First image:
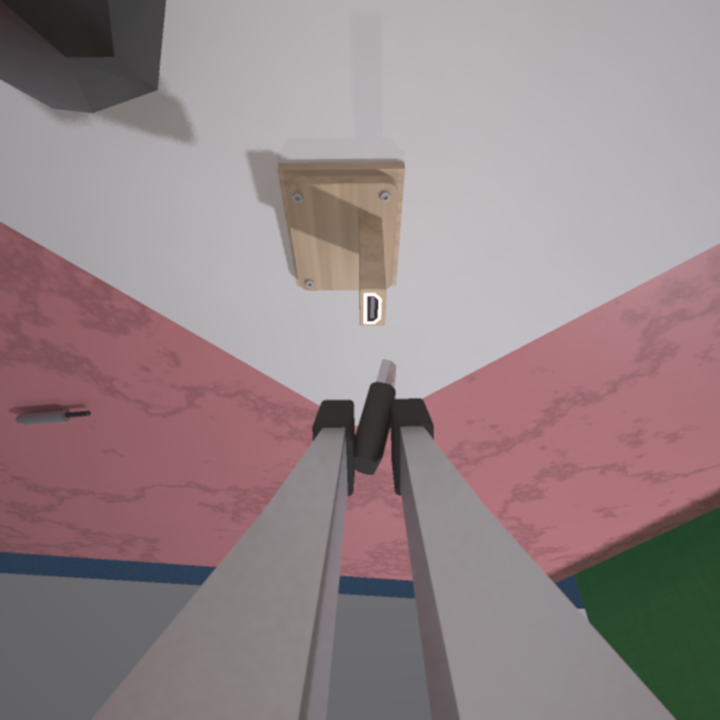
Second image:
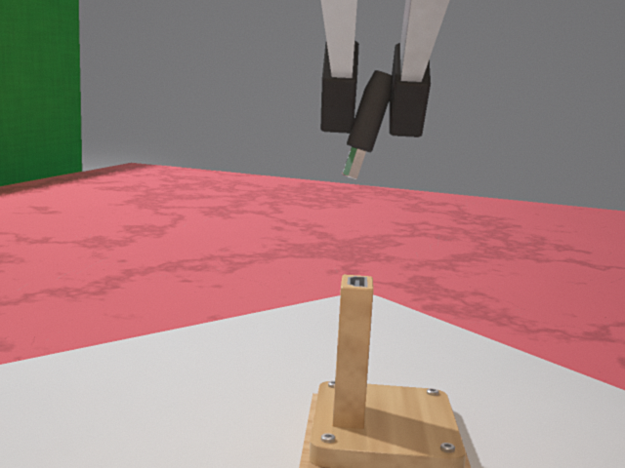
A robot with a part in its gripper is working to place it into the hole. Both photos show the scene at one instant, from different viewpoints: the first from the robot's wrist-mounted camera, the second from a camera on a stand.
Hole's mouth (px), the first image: (372, 309)
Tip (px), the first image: (389, 372)
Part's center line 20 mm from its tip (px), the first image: (374, 426)
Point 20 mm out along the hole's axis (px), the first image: (373, 349)
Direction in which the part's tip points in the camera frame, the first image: [0.26, -0.79, 0.56]
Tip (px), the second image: (349, 176)
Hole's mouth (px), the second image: (357, 281)
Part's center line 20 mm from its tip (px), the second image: (370, 114)
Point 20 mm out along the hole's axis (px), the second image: (361, 219)
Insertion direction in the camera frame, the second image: [-0.05, 0.99, 0.15]
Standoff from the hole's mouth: 34 mm
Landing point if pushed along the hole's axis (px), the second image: (342, 283)
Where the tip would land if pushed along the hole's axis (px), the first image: (385, 299)

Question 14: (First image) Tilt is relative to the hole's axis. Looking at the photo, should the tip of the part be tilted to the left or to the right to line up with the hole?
To the left.

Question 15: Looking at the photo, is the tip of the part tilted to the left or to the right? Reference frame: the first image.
To the right.

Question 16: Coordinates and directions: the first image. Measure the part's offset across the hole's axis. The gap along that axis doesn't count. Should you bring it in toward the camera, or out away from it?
Out away from it

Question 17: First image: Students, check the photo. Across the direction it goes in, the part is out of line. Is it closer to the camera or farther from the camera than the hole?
Closer

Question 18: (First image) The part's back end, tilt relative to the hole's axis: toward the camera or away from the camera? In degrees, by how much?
Away, 2 degrees

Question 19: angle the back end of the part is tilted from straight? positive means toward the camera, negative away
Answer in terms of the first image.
-2°

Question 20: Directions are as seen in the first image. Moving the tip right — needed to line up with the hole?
No

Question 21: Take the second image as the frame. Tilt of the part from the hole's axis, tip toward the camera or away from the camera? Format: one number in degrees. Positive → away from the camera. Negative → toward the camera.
-2
